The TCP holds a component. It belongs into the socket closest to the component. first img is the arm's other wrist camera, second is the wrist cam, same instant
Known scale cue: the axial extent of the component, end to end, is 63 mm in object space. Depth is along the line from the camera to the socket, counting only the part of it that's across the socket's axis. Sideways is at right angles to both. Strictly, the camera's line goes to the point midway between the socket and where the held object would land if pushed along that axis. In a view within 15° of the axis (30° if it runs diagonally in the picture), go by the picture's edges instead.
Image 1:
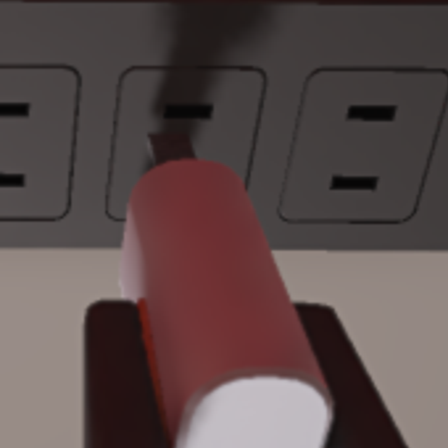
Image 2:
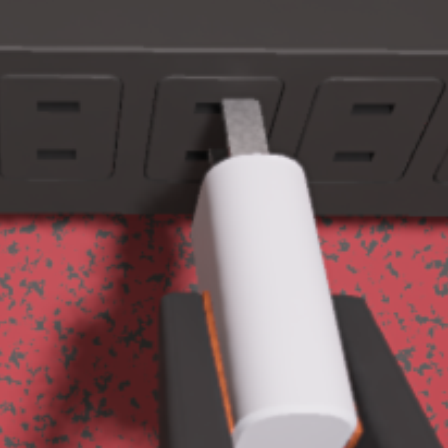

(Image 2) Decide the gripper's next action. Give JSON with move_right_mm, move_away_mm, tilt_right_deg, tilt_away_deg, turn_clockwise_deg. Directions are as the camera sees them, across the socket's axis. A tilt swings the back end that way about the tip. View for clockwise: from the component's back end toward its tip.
{"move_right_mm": -4.2, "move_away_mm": 2.4, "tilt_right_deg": 0, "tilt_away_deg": 0, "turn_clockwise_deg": -1}
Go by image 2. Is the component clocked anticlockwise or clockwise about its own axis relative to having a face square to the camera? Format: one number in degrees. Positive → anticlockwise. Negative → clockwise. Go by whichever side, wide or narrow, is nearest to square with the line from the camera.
-17
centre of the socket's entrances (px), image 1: (183, 147)
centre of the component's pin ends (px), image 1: (160, 171)
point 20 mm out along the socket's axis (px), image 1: (207, 217)
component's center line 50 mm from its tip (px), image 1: (225, 383)
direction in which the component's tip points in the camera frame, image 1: [0.00, -0.56, 0.83]
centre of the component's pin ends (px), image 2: (232, 126)
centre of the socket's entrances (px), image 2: (210, 132)
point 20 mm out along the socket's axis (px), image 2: (222, 218)
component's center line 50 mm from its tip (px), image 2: (272, 371)
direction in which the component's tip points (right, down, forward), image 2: [0.00, -0.80, 0.60]
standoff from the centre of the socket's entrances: 1.7 mm
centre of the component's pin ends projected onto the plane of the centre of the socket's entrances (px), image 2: (231, 119)
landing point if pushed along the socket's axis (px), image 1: (159, 165)
